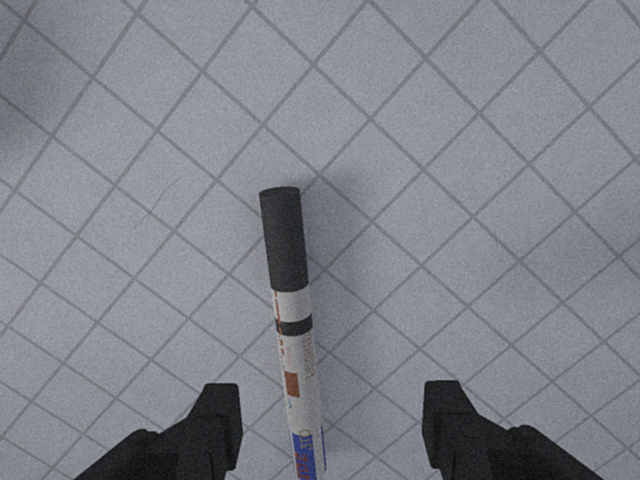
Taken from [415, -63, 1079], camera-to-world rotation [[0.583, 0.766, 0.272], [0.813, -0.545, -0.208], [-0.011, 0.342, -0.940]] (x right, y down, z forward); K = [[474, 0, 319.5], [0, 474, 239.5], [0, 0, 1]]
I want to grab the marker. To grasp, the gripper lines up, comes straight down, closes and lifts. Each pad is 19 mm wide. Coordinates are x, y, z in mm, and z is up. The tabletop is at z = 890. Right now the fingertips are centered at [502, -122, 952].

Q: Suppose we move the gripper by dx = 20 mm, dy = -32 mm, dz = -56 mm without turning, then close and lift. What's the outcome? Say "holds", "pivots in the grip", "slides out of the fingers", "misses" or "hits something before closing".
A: holds

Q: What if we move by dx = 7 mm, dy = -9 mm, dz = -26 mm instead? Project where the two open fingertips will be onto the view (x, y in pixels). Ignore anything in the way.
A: [245, 388] and [398, 386]

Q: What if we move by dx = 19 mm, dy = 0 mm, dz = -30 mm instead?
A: [284, 390] and [433, 388]

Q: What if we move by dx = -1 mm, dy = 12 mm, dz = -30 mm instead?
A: [278, 340] and [434, 337]
